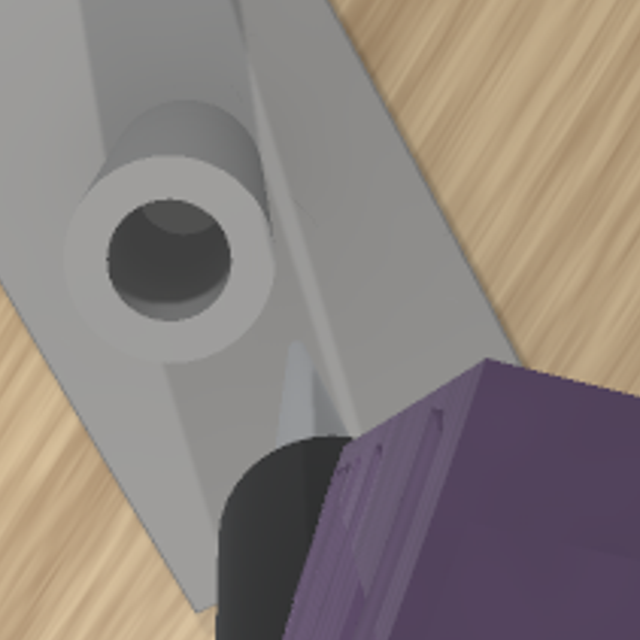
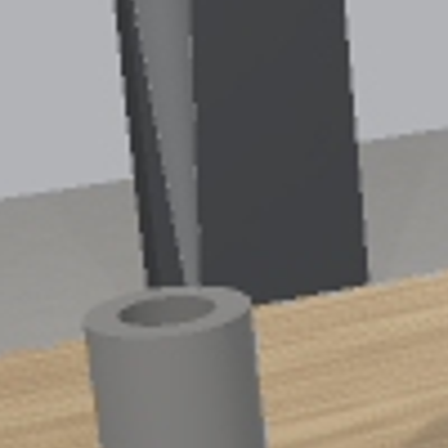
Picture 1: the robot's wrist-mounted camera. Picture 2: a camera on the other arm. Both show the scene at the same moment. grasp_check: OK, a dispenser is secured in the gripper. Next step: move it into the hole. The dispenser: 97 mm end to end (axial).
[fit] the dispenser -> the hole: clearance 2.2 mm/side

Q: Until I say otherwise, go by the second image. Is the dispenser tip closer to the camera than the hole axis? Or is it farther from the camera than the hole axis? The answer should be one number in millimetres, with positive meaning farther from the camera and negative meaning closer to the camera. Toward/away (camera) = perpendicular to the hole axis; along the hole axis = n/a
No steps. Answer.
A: -16
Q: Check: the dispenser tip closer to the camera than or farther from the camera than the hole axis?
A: Closer
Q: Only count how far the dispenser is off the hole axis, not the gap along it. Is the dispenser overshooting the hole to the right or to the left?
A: right
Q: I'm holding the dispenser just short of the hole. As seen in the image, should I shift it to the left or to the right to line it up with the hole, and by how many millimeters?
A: To the left, 4 mm
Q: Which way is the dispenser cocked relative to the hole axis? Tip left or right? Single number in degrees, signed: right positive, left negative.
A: 0
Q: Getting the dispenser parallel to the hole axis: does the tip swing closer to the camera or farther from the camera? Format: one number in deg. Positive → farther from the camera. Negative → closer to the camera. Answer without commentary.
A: 0
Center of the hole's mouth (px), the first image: (169,260)
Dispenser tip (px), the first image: (297,349)
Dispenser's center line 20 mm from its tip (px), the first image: (306,403)
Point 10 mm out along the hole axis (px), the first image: (165,279)
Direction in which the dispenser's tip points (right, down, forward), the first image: [0.05, -0.10, 0.99]
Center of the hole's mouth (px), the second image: (166,310)
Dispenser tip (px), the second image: (193,290)
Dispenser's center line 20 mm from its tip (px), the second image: (176,136)
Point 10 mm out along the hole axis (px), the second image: (158,240)
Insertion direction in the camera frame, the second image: [0.09, 0.98, 0.16]
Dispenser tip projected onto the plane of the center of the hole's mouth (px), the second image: (199,342)
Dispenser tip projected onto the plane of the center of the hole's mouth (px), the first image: (294,333)
